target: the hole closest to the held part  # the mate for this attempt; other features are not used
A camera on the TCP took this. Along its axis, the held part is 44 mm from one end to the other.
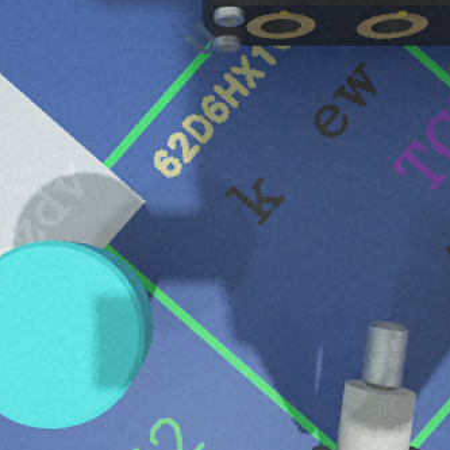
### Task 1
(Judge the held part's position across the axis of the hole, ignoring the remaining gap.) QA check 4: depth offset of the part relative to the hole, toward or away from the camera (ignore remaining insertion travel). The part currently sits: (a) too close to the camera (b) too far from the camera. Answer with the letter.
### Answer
b

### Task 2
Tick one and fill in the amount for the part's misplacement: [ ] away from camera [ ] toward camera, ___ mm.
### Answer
Away from camera, 3 mm

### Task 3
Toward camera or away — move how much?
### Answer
3 mm toward the camera.

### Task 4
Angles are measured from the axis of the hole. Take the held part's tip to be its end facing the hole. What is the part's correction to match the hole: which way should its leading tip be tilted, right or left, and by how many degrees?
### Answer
Left, 7.5 degrees

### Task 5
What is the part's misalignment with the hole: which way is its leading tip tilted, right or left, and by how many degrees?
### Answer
Right, 7.5 degrees

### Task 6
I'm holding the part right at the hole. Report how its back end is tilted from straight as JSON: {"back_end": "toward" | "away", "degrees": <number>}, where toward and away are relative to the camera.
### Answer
{"back_end": "toward", "degrees": 2.5}

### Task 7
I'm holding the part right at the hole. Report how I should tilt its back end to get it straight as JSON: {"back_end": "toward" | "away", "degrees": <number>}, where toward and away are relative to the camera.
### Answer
{"back_end": "away", "degrees": 2.5}

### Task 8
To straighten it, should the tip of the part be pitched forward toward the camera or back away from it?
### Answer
The tip should be pitched forward toward the camera.
